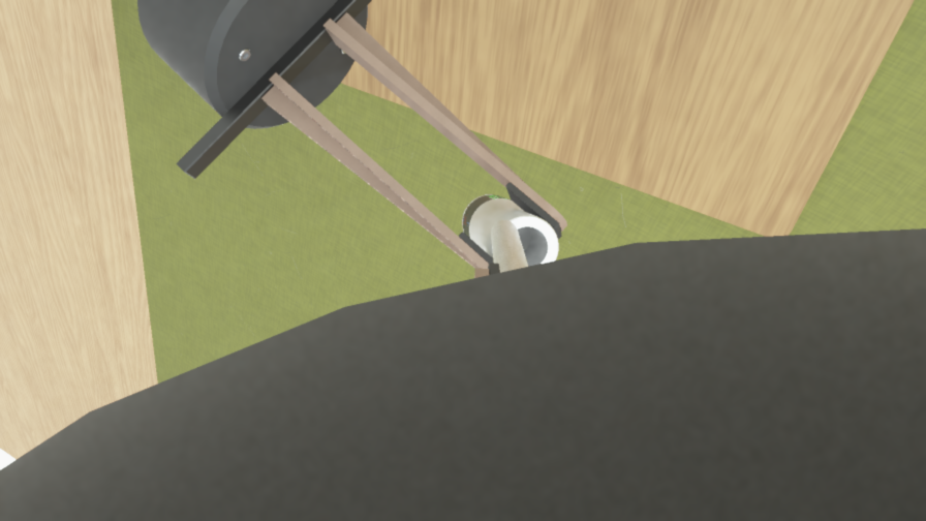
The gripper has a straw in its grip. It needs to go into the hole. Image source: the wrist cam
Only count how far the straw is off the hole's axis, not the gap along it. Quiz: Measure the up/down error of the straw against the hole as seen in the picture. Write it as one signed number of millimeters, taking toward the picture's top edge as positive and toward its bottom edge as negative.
+5.5 mm
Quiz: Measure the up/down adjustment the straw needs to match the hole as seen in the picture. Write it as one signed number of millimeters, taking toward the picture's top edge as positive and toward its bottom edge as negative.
-5.5 mm
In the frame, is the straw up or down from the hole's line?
It's up from the line in the frame.
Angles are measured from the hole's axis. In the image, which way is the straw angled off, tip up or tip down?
Tip up
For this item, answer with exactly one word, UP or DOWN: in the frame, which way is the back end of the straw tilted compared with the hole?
DOWN
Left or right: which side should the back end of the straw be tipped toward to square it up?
Right
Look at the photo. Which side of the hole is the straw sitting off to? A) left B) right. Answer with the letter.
A
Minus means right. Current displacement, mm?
8.5 mm
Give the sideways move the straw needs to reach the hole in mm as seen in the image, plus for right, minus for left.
+8.5 mm
